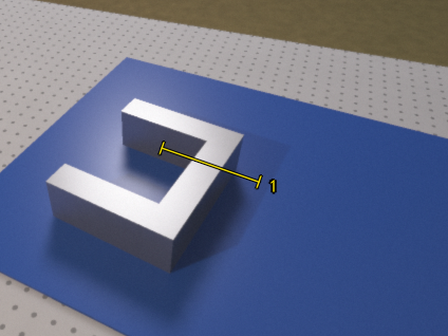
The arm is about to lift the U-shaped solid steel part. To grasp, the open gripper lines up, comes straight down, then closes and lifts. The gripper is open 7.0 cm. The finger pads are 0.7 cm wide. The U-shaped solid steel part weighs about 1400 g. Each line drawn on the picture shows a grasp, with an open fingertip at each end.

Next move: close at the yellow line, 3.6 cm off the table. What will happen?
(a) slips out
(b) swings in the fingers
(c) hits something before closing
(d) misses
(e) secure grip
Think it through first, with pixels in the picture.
Open fingertips: (161, 148) and (258, 181)
Way in: clear.
Between the pads: nothing. They close 0.2 cm short of it.
Answer: d
